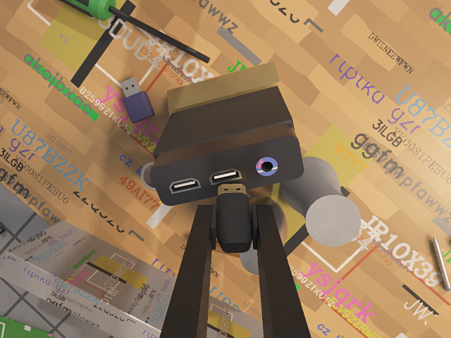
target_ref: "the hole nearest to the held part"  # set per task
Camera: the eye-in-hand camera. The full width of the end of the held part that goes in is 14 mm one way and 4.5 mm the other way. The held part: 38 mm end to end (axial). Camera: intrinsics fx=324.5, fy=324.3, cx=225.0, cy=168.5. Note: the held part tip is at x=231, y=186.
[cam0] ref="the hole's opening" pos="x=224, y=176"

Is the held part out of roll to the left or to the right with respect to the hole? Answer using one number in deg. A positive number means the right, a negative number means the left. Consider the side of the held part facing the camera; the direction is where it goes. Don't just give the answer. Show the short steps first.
Across its tip, its midline runs from x=218, y=187 to x=245, y=186
Matched to the hole, that would run from x=218, y=189 to x=244, y=183
So it's rolled about 14° to the right
So: 14
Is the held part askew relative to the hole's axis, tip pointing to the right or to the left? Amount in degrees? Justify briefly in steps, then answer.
Tip at x=231, y=186
30 mm back along its center line: x=234, y=232
If it were straight, that would be at x=231, y=223
The difference has a component of 3.7 px to the right
At about 2.28 px/mm, that's 3.7 / 2.28 = 1.6 mm
Its tail end leans asin(1.6 / 30) = 3° that way, so its tip points to the left
So: 3° left
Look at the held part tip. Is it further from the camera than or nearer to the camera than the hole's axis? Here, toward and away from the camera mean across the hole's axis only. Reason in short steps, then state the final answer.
Tip at x=231, y=186, hole at x=224, y=176
Gap along the axis ≈ 2.1 mm
Pushed straight in, it lands at x=231, y=184
Its miss has a component of 8.4 px further from the camera
Scale that way ≈ 1.65 px/mm
Offset = 8.4 / 1.65 = 5.1 mm
So: Further
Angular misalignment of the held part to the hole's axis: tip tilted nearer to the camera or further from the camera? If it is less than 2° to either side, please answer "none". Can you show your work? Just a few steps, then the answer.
Tip at x=231, y=186
30 mm back along its center line: x=234, y=232
If it were straight, that would be at x=231, y=223
The difference has a component of 9.3 px further from the camera
At about 1.78 px/mm, that's 9.3 / 1.78 = 5.2 mm
Its tail end leans asin(5.2 / 30) = 10° that way, so its tip points nearer to the camera
So: Nearer
